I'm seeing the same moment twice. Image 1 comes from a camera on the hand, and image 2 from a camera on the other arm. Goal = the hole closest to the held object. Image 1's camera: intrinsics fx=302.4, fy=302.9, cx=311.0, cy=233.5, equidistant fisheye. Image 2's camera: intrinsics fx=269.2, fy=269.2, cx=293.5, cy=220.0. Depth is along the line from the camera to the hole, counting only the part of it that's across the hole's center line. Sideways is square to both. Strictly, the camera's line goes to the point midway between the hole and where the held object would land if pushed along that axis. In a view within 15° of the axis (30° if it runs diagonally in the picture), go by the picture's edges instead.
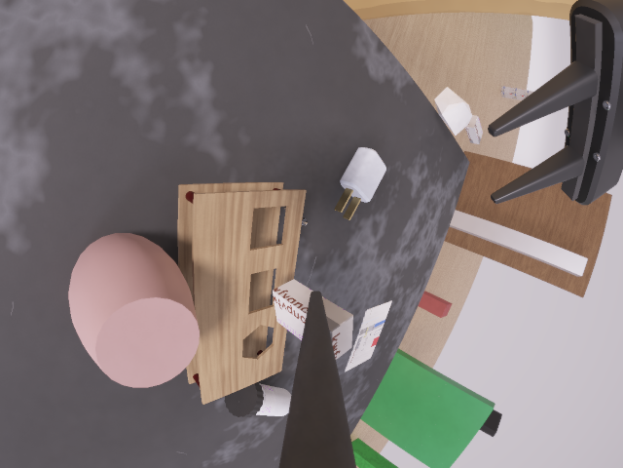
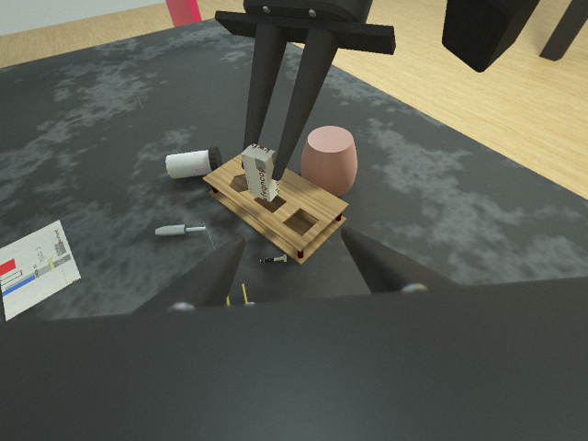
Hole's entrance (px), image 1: (263, 291)
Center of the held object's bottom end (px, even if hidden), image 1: (284, 300)
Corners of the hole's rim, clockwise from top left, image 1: (250, 274), (278, 267), (274, 306), (248, 314)
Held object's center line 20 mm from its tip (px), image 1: (309, 317)
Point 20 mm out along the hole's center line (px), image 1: (285, 308)
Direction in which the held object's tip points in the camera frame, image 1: [-0.67, -0.29, 0.68]
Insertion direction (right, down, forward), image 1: [-0.68, -0.32, 0.66]
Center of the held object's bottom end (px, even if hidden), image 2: (264, 192)
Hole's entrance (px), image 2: (269, 200)
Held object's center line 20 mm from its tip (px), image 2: (261, 174)
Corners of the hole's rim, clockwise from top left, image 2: (252, 199), (267, 188), (287, 201), (272, 213)
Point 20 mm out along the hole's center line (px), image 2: (266, 184)
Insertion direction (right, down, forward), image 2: [0.06, 0.63, 0.78]
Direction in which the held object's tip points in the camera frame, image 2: [0.02, 0.62, 0.78]
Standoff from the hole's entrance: 14 mm
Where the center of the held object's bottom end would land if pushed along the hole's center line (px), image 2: (266, 203)
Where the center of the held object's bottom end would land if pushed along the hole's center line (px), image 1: (269, 288)
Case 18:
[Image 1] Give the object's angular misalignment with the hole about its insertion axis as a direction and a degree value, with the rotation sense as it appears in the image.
anticlockwise 13 deg
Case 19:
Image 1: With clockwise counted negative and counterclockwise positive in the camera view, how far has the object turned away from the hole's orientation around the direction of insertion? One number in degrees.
+13°
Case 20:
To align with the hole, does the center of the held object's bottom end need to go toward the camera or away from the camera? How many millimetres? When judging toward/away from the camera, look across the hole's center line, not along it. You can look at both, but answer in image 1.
Toward, 3 mm
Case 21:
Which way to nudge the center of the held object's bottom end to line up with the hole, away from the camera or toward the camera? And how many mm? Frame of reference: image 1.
Toward, 3 mm
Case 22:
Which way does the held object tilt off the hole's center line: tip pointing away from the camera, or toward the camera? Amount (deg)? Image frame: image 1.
Away, 2°
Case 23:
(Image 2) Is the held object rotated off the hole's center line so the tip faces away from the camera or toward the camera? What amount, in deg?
Away, 1°
